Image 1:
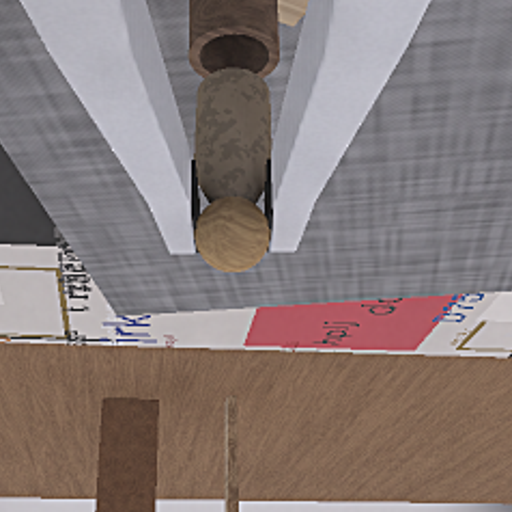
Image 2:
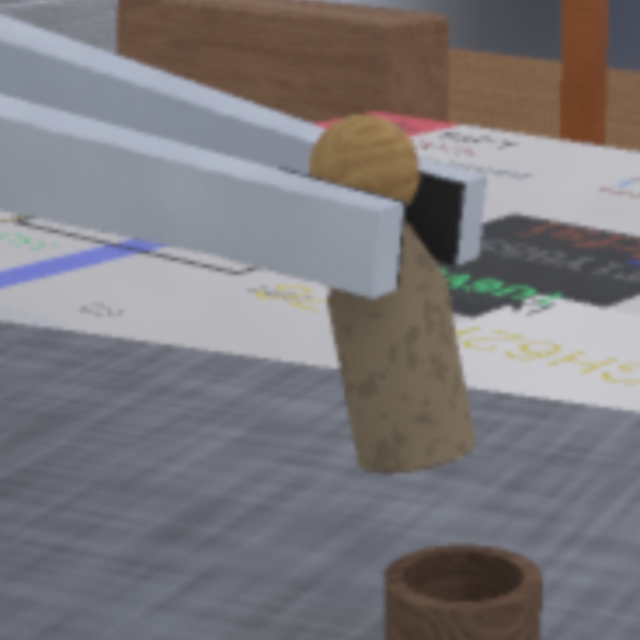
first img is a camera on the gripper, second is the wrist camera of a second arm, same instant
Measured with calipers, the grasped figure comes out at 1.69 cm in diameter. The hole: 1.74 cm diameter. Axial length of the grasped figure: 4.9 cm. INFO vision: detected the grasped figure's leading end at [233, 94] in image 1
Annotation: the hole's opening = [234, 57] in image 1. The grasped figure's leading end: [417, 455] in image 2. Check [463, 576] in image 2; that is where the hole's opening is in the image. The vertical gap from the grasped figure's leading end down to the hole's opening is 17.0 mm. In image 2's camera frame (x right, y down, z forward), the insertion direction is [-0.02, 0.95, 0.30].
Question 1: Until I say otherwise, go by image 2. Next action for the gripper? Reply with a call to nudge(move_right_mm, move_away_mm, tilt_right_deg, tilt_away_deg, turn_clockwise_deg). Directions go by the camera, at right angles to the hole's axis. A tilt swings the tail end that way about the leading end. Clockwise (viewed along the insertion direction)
nudge(6.4, -3.7, 10, -5, 0)

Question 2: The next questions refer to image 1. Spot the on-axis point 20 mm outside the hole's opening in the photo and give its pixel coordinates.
[235, 124]

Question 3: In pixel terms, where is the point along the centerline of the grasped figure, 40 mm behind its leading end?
[232, 229]

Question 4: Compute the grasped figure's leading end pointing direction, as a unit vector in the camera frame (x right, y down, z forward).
[0.01, -0.76, 0.65]

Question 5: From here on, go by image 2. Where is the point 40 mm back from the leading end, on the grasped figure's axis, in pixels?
[365, 178]

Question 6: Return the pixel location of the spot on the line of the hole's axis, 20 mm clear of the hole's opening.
[463, 444]

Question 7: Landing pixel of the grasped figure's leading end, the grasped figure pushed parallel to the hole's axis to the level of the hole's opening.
[418, 565]

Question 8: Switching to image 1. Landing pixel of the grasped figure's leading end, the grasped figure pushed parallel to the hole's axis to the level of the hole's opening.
[232, 37]
